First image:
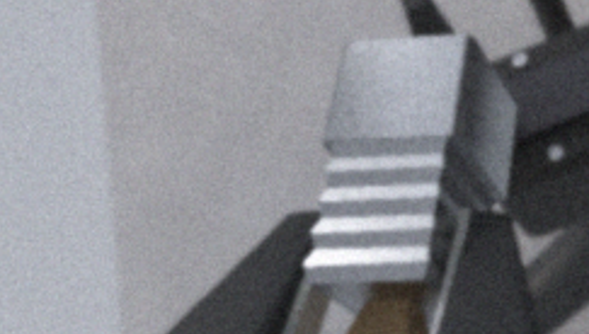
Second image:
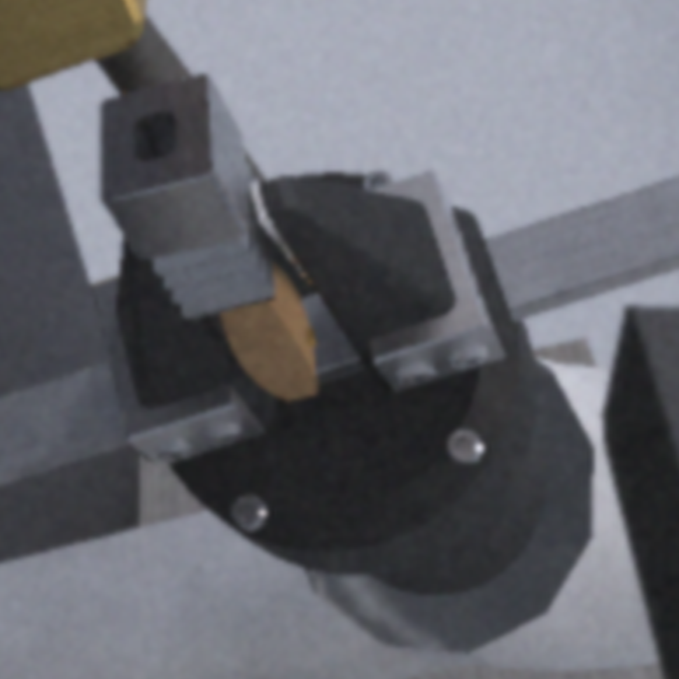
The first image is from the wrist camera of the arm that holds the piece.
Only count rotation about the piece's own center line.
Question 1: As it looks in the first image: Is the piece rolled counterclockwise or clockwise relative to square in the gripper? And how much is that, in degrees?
7 degrees counterclockwise
